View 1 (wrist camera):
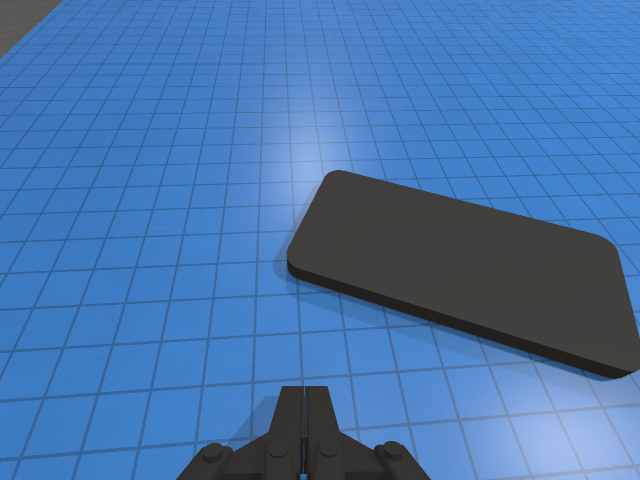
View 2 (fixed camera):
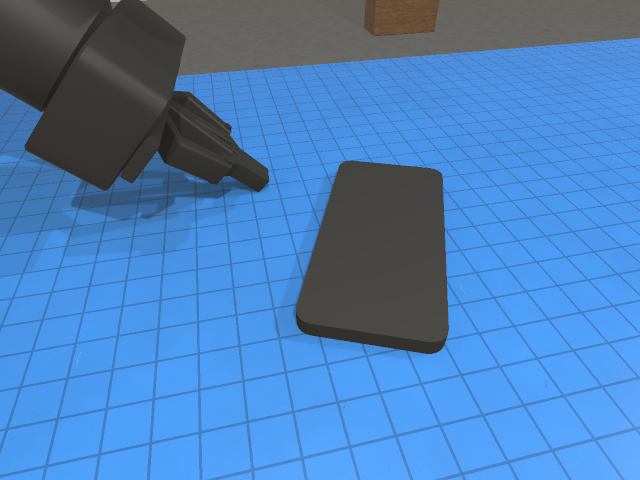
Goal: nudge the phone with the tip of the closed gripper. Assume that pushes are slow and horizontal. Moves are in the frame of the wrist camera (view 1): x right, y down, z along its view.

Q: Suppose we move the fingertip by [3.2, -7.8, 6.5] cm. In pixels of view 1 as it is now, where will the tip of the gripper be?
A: [371, 191]

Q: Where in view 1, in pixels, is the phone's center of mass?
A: [452, 255]

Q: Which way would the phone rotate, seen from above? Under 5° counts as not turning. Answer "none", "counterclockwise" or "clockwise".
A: clockwise

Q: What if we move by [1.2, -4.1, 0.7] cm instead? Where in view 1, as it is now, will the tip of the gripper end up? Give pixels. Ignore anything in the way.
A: [339, 275]
